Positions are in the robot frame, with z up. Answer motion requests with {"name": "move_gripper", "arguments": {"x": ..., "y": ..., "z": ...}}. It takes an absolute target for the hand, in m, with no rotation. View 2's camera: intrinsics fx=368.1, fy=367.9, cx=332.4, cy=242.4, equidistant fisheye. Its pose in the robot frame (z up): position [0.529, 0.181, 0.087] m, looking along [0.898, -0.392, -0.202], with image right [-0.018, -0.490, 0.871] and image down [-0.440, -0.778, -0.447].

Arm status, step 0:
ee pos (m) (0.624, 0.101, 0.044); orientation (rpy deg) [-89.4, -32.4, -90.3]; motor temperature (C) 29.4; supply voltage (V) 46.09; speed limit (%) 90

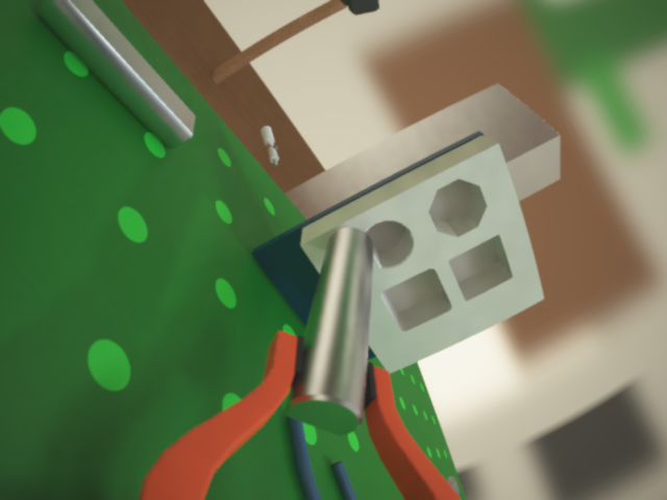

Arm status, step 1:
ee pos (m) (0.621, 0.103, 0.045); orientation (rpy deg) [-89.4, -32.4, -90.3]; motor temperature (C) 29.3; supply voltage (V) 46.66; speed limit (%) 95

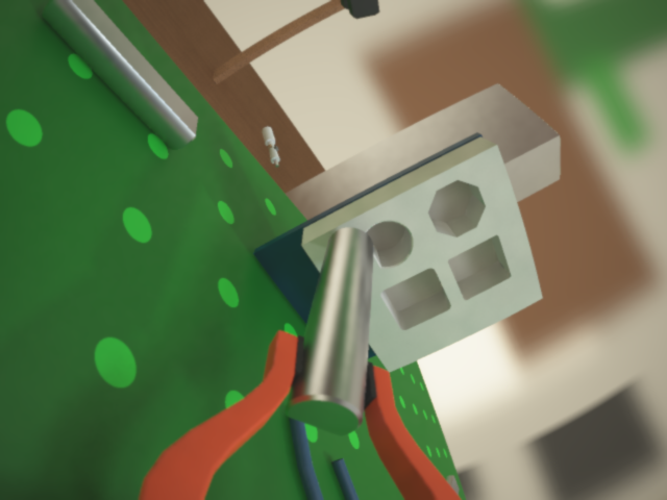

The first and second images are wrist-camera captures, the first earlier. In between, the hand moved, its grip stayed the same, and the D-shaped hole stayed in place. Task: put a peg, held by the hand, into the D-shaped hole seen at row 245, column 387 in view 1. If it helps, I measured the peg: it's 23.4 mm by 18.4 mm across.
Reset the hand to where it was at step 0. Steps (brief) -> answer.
Now at (0.621, 0.103, 0.045)
Move by (0.003, -0.002, -0.001)
x: 0.621 + 0.003 = 0.624
y: 0.103 - 0.002 = 0.101
z: 0.045 - 0.001 = 0.044
Final answer: {"name": "move_gripper", "arguments": {"x": 0.624, "y": 0.101, "z": 0.044}}
